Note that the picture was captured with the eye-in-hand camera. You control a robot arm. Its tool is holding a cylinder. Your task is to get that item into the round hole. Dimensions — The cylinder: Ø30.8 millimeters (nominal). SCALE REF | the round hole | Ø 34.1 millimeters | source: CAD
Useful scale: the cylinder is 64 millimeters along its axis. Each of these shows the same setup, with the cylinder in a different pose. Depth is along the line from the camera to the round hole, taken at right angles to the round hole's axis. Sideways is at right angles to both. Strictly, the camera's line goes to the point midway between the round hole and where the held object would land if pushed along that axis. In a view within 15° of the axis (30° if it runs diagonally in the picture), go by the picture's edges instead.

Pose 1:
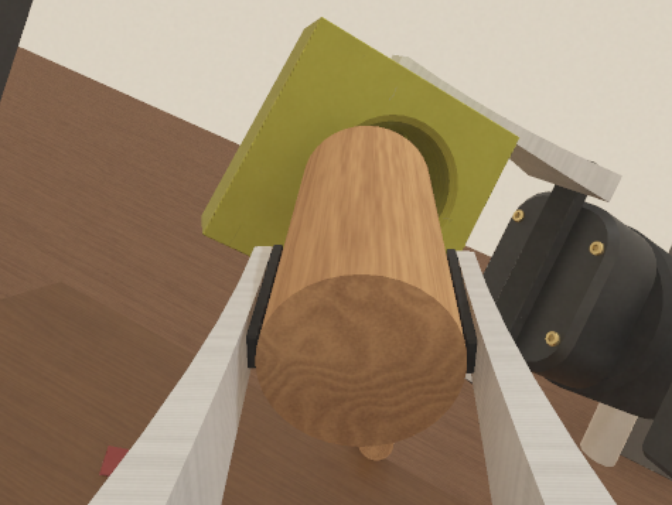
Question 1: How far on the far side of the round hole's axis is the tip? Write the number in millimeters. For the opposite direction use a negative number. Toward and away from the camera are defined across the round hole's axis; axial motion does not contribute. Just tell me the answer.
-10.2
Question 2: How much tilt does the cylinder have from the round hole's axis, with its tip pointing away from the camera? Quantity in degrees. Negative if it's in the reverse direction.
+8

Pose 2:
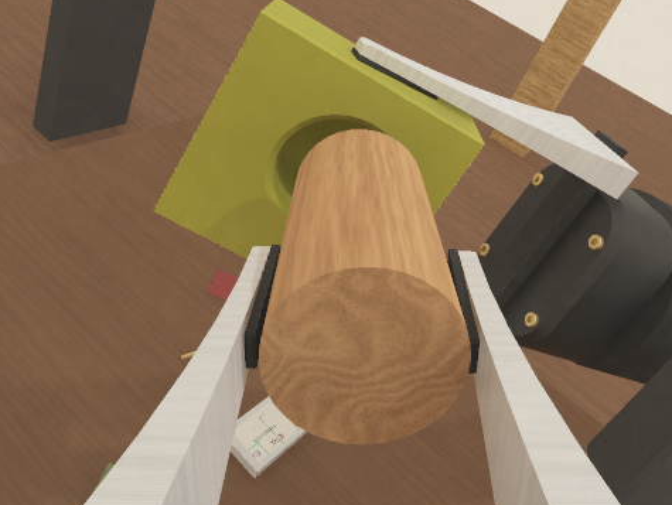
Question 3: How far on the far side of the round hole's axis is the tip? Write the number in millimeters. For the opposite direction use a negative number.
-3.8
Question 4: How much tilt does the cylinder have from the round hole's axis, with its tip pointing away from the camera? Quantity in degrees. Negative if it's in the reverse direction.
+2

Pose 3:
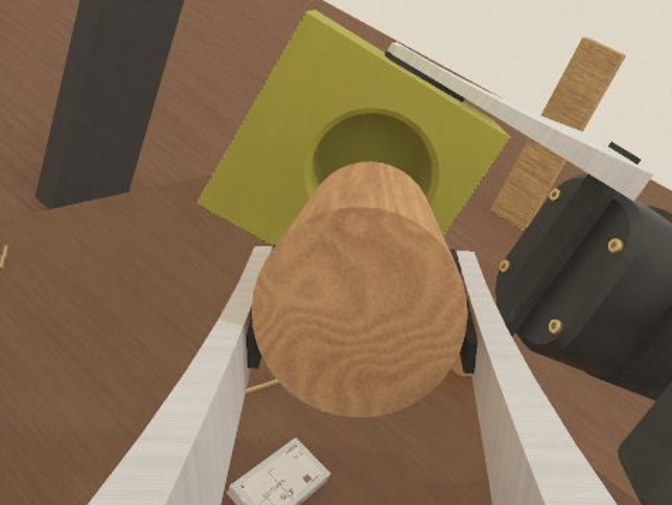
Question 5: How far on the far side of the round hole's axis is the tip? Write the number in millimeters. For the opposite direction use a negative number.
+6.5
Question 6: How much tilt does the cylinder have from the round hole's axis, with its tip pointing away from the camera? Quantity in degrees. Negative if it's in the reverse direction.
+9

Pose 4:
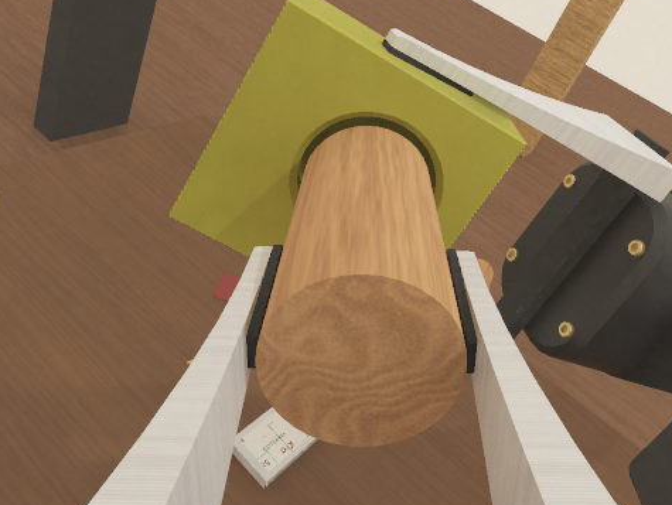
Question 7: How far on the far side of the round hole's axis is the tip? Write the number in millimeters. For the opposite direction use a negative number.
0.0
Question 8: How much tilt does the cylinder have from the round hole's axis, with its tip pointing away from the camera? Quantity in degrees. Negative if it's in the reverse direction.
0

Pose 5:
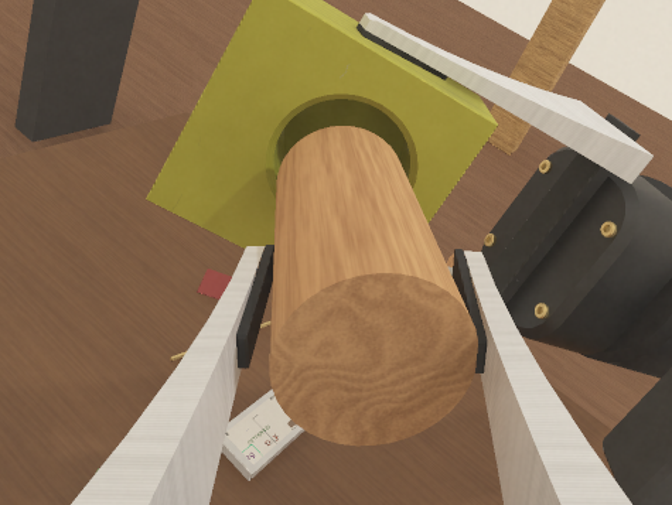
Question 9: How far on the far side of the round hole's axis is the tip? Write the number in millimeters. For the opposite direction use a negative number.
+3.1

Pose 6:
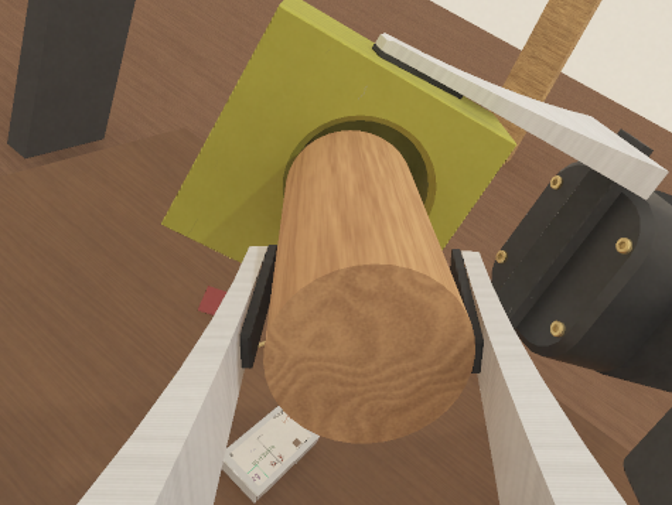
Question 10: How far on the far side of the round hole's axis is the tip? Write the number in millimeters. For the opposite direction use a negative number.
+0.1
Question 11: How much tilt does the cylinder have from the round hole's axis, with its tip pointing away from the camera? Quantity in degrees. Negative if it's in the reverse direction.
+1

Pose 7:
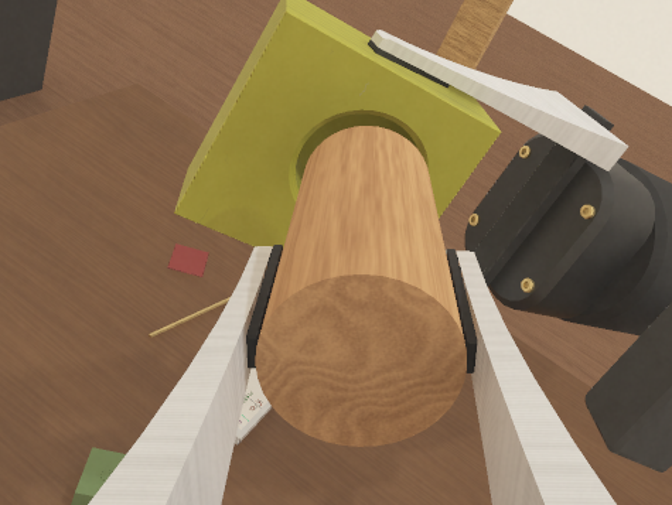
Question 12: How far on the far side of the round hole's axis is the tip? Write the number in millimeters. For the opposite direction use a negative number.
-4.5
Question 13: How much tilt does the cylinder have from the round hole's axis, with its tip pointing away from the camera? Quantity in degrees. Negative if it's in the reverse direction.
+6

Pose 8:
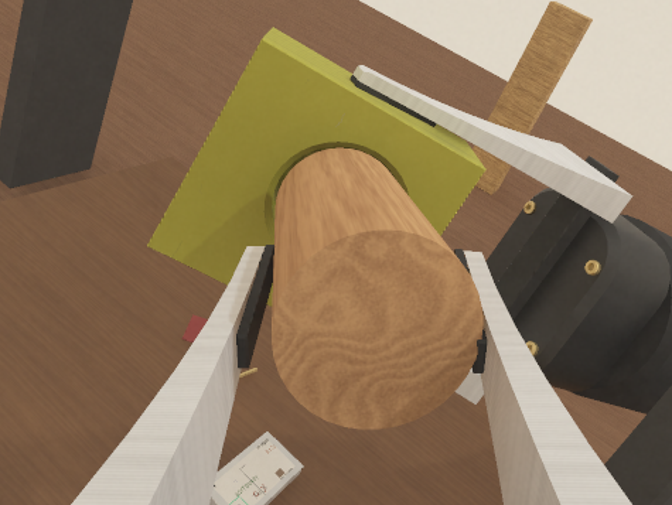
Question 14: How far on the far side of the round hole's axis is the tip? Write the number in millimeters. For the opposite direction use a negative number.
-3.5
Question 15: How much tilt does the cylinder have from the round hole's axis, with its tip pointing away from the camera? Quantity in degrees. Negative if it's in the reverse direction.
+6
